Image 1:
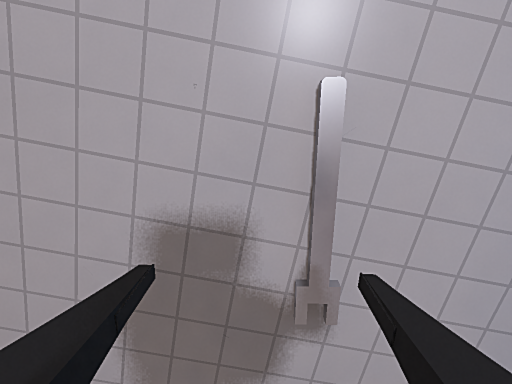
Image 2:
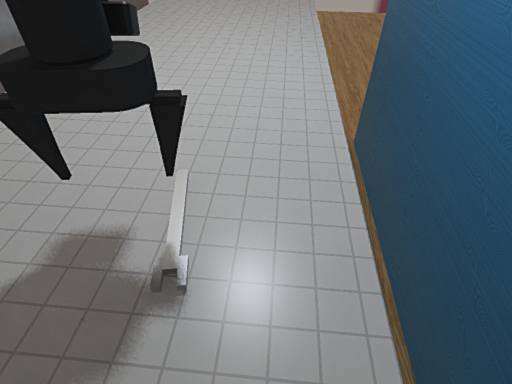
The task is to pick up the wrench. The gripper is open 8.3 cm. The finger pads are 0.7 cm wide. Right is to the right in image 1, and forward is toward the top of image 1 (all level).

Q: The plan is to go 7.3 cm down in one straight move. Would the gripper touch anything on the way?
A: Yes
